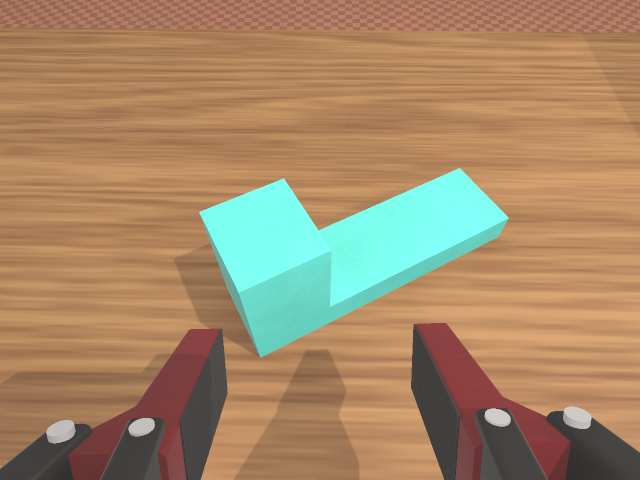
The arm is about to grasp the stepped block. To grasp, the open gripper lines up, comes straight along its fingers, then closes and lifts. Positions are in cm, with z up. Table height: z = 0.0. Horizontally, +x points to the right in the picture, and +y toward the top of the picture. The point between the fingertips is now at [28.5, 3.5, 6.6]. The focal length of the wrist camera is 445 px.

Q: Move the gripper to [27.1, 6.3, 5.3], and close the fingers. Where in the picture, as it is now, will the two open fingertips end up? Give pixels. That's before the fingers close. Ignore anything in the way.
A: [202, 294] and [357, 290]

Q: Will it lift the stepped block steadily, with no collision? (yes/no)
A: no

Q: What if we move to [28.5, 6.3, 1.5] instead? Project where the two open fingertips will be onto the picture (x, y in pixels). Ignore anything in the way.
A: [255, 337] and [384, 334]
